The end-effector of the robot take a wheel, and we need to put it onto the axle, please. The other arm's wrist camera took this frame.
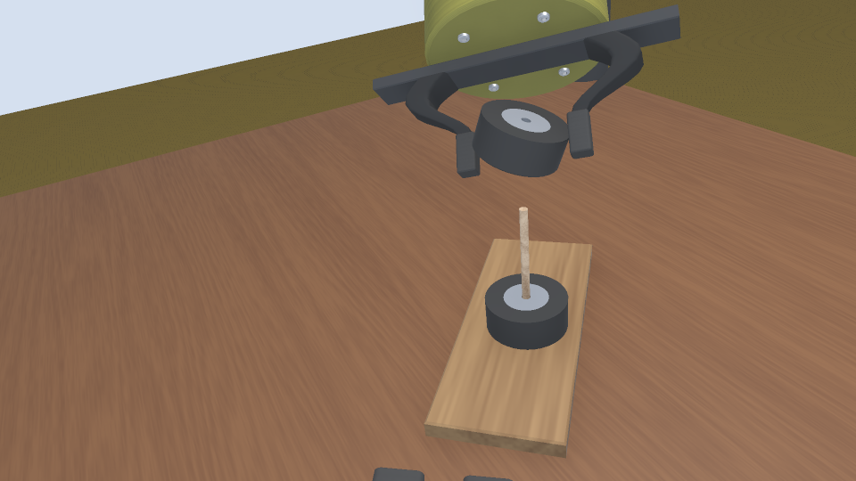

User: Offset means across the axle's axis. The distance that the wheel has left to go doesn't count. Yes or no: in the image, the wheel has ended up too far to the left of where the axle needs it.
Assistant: Yes
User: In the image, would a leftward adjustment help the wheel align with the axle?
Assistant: No
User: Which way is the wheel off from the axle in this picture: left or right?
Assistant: left
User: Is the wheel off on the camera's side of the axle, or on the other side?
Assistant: the other side
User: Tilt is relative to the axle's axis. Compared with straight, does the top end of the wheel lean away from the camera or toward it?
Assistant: toward
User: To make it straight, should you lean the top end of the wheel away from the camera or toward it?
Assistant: away
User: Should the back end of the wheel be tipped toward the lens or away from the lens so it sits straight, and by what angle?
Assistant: Away from the lens, 3°
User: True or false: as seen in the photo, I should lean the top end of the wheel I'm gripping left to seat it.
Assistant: True
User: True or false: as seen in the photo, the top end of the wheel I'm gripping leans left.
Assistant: False
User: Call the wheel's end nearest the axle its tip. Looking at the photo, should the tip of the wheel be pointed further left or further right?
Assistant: It should be pointed further right.
